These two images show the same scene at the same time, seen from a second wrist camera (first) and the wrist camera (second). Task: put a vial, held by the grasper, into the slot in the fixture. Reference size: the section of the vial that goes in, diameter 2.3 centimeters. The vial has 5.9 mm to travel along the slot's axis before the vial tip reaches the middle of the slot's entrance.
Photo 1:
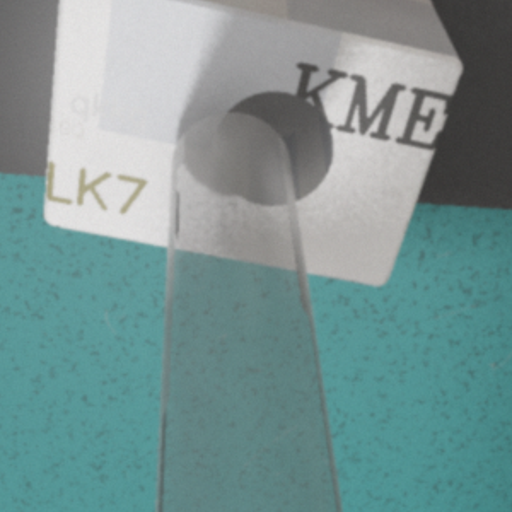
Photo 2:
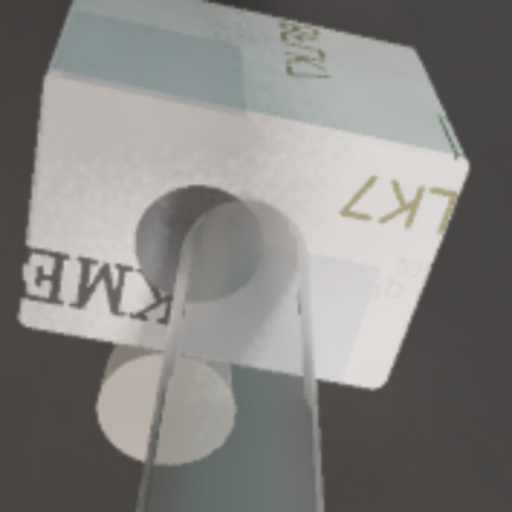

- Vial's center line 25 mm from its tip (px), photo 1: (234, 236)
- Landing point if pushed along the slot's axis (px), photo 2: (243, 243)

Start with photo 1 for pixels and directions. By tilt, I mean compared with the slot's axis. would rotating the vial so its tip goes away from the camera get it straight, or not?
yes
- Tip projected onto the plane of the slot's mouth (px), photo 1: (231, 153)
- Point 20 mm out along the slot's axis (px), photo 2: (197, 301)
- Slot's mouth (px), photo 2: (198, 246)

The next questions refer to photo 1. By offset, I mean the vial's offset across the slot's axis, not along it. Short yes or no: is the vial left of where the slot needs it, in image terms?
Yes

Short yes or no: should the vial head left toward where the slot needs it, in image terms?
No
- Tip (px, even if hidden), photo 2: (244, 259)
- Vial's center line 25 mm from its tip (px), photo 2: (240, 325)

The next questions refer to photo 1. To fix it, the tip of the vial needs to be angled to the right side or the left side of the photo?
It needs to be angled to the right side.

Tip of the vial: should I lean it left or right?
Right.

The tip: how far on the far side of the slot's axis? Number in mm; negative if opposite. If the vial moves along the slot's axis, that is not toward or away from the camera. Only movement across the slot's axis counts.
+0.7

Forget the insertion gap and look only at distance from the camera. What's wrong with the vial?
Too far from the camera.
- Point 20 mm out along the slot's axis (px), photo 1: (274, 197)
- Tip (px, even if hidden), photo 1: (230, 166)
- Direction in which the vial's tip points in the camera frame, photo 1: [-0.05, -0.68, 0.73]
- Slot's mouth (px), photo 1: (273, 151)

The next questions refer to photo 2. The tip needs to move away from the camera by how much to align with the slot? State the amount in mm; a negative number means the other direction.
+0.4

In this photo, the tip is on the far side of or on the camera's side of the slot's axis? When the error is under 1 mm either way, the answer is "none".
none
